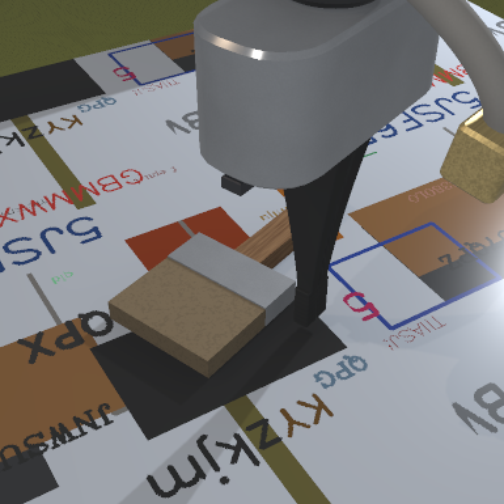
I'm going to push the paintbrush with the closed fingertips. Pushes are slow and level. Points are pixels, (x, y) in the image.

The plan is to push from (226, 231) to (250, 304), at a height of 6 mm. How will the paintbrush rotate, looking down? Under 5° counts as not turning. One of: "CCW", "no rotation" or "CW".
CW
